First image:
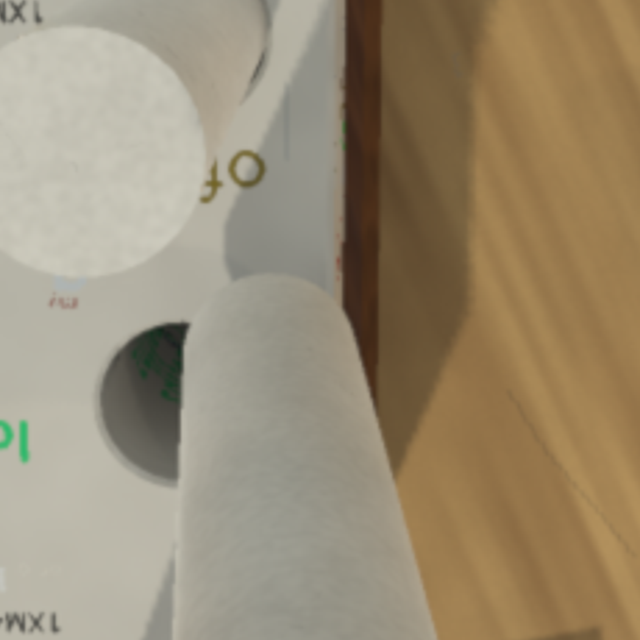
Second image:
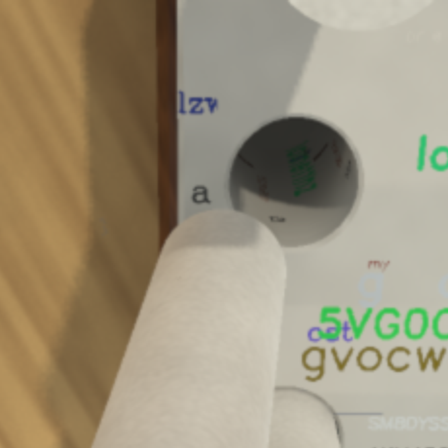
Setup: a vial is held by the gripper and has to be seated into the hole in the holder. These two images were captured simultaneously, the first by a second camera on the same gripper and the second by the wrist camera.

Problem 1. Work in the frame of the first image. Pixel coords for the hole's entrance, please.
(183, 404)
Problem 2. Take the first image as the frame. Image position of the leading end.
(269, 352)
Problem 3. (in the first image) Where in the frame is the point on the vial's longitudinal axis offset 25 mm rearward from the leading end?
(281, 458)
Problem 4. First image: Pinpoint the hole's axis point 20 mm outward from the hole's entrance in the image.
(156, 487)
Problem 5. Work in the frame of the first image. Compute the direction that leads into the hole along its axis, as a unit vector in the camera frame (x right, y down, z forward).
[0.00, -0.21, 0.98]
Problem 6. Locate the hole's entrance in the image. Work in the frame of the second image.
(294, 185)
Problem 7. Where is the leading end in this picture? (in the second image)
(222, 269)
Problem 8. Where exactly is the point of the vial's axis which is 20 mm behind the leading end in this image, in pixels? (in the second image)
(207, 338)
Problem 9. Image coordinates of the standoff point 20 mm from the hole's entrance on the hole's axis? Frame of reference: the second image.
(305, 242)
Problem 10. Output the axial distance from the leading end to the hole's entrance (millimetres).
7.7 mm
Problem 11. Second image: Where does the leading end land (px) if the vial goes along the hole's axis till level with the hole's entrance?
(222, 247)
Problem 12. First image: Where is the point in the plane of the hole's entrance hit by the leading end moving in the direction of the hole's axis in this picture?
(274, 326)
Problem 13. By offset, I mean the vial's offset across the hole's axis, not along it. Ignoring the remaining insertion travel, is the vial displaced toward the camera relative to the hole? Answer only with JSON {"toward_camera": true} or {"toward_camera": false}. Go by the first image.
{"toward_camera": true}
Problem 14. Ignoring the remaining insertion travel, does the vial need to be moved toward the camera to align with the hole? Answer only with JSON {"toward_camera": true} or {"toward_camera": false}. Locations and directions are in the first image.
{"toward_camera": false}
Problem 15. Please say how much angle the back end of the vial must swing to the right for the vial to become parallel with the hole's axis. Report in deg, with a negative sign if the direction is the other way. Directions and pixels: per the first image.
-5
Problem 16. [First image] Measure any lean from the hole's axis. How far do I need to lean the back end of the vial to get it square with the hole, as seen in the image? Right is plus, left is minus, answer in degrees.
-5°
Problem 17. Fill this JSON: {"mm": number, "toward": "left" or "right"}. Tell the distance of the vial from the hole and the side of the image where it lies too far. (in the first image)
{"mm": 6.2, "toward": "right"}
